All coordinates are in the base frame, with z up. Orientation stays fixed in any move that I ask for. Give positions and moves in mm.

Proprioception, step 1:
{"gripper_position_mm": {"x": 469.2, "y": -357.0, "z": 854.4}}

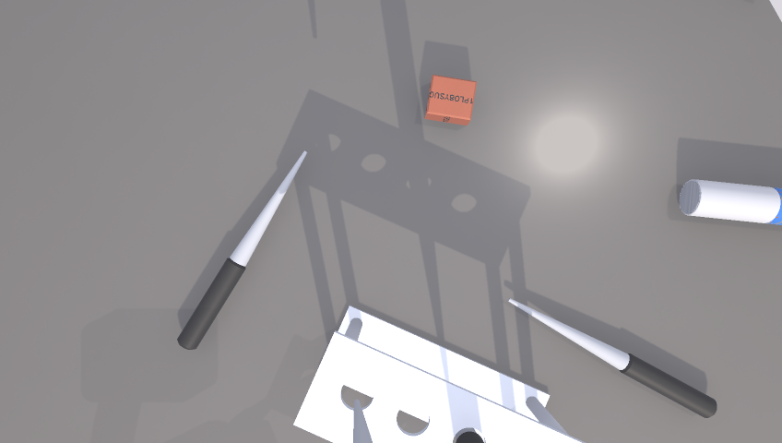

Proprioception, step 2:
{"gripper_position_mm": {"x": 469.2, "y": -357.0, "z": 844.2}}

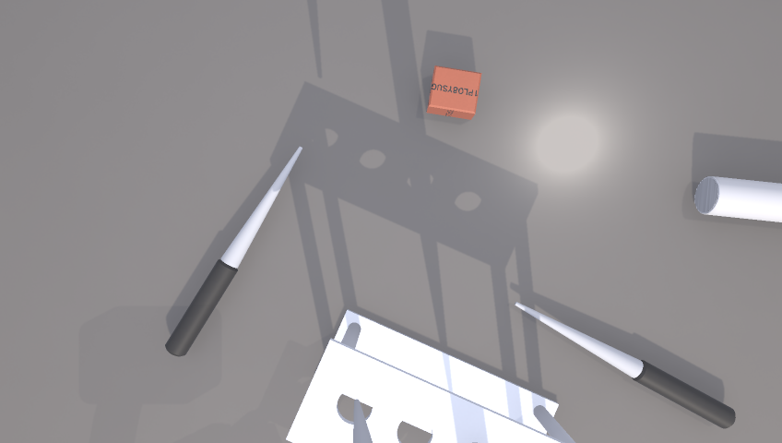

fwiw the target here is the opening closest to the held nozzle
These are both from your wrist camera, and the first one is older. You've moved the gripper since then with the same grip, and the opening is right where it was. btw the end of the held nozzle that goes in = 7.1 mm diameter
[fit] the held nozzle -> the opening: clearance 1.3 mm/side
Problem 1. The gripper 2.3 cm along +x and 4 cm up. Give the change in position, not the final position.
{"x": 23.0, "y": 0.0, "z": 40.0}
